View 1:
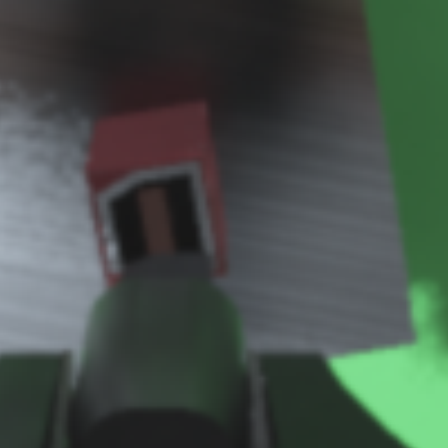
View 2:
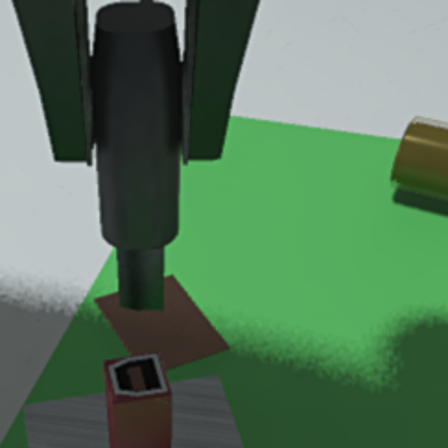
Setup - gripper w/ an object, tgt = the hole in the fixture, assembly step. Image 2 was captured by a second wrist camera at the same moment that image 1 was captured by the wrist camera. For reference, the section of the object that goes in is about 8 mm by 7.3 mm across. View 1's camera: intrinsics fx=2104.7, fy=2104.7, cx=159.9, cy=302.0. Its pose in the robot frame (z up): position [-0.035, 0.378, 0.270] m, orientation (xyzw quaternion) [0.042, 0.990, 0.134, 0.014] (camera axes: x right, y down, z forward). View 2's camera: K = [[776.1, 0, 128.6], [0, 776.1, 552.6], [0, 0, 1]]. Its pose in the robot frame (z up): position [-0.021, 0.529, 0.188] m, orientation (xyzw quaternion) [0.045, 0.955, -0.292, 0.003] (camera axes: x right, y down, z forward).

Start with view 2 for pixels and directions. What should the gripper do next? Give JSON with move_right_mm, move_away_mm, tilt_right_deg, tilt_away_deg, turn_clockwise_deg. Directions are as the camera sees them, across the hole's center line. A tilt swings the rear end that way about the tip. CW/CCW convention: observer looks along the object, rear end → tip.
{"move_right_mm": -1.2, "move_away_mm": 1.7, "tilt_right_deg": 0, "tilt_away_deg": 0, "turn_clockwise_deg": -10}
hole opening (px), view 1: [156, 225]
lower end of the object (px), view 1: [166, 300]
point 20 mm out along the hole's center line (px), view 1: [151, 282]
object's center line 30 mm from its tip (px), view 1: [160, 419]
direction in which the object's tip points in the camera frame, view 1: [0.02, -0.27, 0.96]
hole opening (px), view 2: [137, 376]
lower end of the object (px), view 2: [141, 296]
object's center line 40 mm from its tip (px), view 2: [135, 21]
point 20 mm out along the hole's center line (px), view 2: [134, 285]
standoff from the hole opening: 19 mm
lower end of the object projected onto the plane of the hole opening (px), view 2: [143, 382]
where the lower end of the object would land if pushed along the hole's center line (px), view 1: [169, 244]
